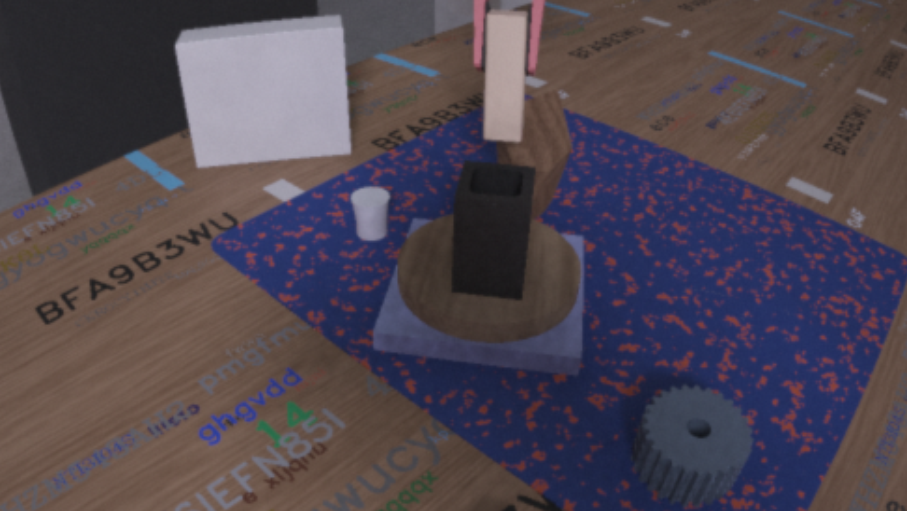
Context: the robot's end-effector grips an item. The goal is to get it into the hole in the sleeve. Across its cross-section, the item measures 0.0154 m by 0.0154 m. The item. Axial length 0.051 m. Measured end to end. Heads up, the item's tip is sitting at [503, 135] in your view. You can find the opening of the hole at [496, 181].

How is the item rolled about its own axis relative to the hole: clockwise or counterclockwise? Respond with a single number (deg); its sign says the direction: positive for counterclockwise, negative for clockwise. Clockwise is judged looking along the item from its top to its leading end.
0
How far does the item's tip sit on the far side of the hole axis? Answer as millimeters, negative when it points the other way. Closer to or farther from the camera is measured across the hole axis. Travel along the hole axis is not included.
23.3
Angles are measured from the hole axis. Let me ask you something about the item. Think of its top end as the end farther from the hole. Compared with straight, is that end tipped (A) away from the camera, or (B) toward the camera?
A
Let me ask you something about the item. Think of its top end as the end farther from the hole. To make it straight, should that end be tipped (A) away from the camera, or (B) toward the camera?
B
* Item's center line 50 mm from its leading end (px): [507, 15]
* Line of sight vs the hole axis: 59°
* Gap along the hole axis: 8.3 mm
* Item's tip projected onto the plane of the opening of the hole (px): [502, 153]
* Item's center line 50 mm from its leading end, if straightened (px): [508, 19]
